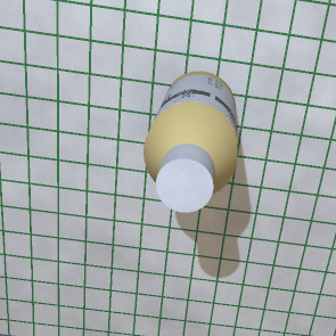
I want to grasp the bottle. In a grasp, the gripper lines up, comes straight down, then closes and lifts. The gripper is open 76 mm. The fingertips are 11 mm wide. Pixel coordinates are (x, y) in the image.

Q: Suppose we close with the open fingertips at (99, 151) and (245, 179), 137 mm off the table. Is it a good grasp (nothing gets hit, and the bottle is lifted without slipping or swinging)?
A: Yes
